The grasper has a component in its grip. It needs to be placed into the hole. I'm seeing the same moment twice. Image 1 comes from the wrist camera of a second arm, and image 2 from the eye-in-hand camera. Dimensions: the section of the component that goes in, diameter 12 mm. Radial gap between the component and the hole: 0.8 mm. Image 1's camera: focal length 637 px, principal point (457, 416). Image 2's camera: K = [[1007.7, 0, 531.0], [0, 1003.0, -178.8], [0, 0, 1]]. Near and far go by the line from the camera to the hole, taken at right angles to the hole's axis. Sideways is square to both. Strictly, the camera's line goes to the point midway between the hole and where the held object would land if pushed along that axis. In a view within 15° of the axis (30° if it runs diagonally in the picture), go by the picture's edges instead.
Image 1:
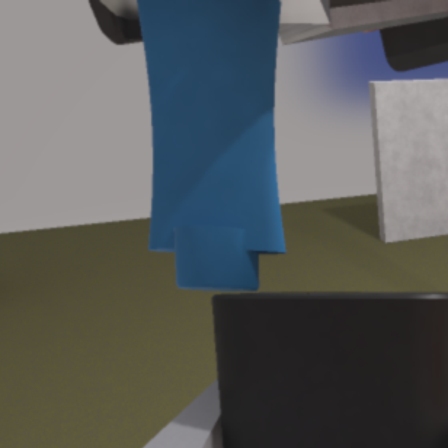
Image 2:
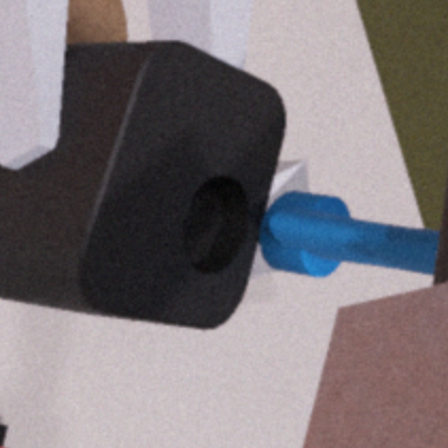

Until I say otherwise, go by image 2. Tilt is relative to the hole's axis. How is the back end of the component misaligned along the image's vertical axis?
Tilted down
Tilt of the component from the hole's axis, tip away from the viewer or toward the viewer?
away
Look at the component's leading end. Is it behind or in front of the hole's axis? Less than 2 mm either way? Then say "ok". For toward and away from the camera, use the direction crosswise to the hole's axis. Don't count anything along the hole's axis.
behind
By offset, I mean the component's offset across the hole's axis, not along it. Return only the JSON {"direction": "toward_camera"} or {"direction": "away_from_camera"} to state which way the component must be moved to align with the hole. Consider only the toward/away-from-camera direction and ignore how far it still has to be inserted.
{"direction": "toward_camera"}
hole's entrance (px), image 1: (318, 292)
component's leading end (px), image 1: (218, 289)
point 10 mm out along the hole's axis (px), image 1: (315, 226)
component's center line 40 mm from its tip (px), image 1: (209, 9)
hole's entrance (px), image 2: (217, 223)
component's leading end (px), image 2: (284, 229)
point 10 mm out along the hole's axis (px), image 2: (270, 227)
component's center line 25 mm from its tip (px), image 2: (413, 250)
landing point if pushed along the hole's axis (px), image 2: (282, 229)
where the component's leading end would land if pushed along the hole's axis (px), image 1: (219, 292)
